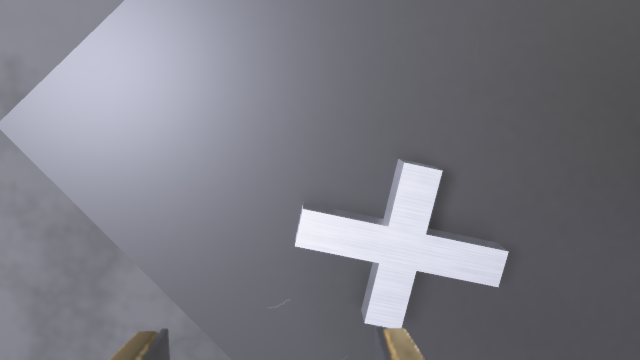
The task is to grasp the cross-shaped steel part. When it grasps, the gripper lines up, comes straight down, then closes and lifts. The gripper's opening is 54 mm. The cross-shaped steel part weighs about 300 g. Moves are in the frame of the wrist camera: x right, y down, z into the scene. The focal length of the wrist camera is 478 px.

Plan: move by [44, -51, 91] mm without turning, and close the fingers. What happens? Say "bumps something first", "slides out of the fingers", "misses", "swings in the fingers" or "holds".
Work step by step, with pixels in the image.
Open fingertips: [330, 170] and [448, 170]
Their height above the table: 7 mm
Way in: clear.
The fingers overlap it by 7 mm from their tips.
Width at the pads: 18 mm
Once gripped, the pads press on it head-on.
Weight: about 300 g
Center of mass: [399, 244], 34 mm horizontally from the middle of where it's gripped
The pads can hold that.
Answer: holds

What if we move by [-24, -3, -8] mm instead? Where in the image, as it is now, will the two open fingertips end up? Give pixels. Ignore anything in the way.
[64, 357] and [282, 354]

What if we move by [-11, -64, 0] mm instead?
[127, 112] and [332, 112]

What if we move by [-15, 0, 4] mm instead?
[120, 350] and [318, 347]

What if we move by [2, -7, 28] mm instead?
[202, 302] and [369, 300]

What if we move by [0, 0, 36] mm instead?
[203, 317] and [362, 315]

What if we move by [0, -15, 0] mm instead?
[170, 300] and [374, 298]
